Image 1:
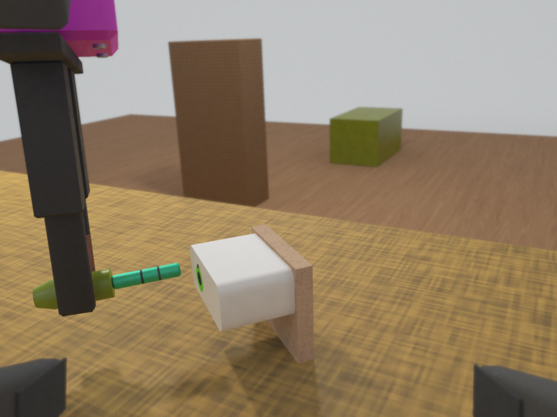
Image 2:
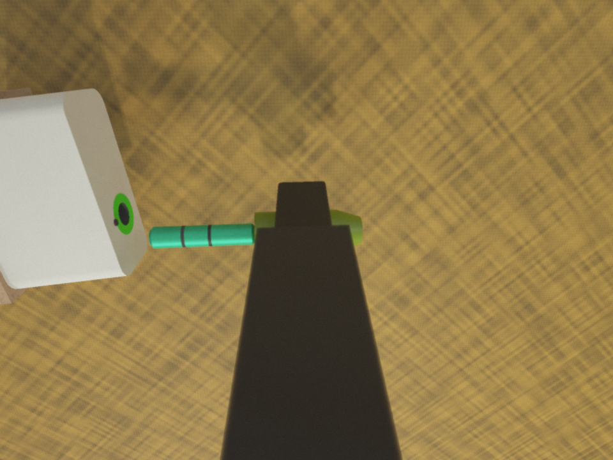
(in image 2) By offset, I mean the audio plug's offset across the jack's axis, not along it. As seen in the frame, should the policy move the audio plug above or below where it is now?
Above
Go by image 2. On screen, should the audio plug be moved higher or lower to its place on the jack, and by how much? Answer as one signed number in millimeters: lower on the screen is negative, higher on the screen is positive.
+7.7 mm
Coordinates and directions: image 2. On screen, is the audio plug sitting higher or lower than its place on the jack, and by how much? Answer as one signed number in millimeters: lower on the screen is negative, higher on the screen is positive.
-7.7 mm
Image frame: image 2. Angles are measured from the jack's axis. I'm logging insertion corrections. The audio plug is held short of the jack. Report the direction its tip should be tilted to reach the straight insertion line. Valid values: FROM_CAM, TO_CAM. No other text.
FROM_CAM
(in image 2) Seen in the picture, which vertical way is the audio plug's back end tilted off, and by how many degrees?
Down, 5.0°
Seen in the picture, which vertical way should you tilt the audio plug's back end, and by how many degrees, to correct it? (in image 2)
Up, 5.0°
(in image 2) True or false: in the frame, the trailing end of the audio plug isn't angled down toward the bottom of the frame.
False
